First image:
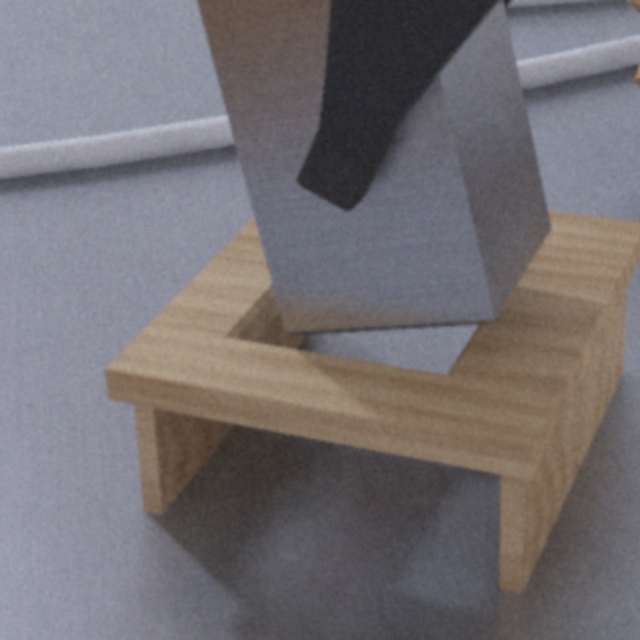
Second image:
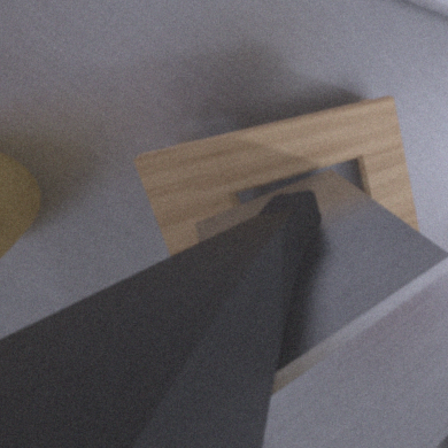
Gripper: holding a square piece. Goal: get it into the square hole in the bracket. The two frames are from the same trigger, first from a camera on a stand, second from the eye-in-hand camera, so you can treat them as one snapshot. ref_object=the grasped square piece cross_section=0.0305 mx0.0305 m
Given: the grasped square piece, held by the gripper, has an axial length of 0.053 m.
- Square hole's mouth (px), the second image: (314, 228)

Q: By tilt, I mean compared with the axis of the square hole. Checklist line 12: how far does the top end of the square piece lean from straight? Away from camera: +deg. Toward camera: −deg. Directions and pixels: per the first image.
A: 6°

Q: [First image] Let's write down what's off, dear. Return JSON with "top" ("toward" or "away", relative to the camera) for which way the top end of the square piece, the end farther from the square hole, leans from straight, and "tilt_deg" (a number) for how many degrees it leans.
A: {"top": "away", "tilt_deg": 6}
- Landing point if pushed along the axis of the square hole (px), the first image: (424, 309)
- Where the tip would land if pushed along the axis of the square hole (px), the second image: (285, 237)
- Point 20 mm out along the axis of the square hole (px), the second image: (323, 269)
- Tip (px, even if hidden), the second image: (285, 245)
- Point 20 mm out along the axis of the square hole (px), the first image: (371, 175)
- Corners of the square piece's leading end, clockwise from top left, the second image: (202, 223), (325, 173), (349, 262), (241, 323)
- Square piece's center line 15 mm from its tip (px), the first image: (400, 189)

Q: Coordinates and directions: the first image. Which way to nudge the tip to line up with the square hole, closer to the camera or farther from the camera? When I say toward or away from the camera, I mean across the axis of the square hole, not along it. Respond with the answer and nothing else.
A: Farther

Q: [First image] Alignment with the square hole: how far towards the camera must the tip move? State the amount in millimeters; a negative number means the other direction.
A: -2.7

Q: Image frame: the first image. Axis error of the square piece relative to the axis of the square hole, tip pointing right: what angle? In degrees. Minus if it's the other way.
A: 12

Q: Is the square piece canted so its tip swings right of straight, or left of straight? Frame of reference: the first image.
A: Right

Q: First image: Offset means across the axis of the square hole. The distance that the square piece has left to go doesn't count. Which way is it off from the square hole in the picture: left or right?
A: Right
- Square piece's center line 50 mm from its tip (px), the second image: (377, 393)
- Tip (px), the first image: (423, 286)
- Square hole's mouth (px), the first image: (375, 301)

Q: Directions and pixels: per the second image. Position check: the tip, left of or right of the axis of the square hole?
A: Left
